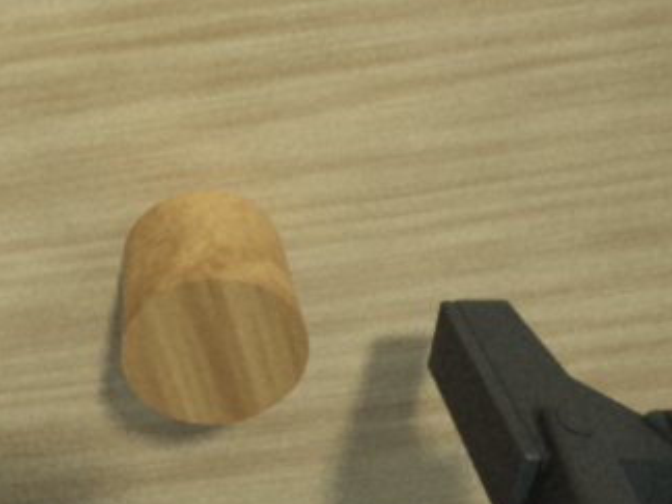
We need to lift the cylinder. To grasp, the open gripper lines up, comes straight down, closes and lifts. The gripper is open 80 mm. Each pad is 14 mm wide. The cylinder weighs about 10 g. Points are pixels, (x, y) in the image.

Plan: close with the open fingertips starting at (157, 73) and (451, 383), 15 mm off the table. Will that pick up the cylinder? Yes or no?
No
